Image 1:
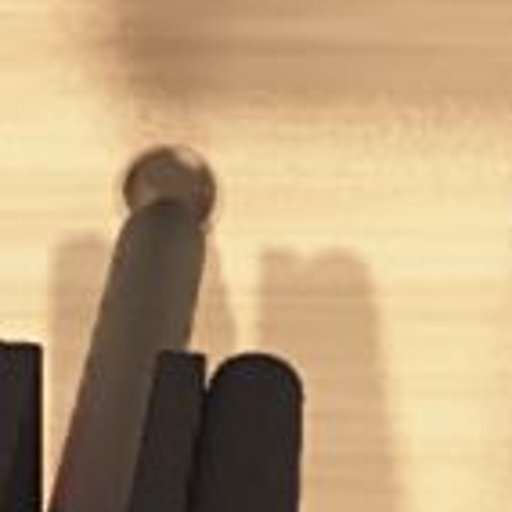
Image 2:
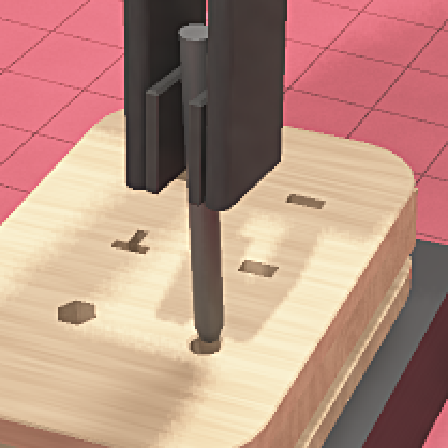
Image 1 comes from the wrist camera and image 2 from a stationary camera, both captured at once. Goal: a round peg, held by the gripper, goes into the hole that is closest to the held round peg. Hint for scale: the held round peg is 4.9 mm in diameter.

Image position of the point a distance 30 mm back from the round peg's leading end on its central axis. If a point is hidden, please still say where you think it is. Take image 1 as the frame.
(104, 503)
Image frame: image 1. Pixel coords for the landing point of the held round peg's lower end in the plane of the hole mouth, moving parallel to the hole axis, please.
(167, 221)
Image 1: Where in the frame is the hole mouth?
(168, 195)
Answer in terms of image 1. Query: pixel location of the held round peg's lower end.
(166, 222)
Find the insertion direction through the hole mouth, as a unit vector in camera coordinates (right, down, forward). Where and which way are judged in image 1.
[0.08, -0.28, 0.96]
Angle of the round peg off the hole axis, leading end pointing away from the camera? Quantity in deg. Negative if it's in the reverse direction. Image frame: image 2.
-0.4
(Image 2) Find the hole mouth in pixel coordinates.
(205, 343)
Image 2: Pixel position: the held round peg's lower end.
(209, 337)
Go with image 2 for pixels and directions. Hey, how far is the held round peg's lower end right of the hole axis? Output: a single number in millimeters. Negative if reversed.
1
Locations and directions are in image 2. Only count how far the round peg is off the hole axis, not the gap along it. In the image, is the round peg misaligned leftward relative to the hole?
No
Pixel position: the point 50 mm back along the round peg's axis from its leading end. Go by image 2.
(197, 72)
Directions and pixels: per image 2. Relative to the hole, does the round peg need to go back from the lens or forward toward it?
Forward toward the lens, 1 mm.
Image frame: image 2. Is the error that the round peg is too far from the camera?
Yes
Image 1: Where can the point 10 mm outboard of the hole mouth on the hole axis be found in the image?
(150, 274)
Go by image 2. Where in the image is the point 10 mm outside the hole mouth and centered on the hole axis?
(202, 295)
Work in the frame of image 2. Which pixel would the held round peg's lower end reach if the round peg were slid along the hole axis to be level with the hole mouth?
(209, 338)
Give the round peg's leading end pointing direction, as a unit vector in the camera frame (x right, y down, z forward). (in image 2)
[-0.03, 0.79, 0.62]
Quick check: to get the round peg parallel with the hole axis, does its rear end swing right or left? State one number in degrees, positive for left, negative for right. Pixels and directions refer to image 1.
0.3
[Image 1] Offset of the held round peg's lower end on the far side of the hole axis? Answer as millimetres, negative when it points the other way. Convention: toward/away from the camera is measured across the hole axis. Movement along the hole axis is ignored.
2
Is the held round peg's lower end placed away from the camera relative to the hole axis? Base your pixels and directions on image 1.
yes
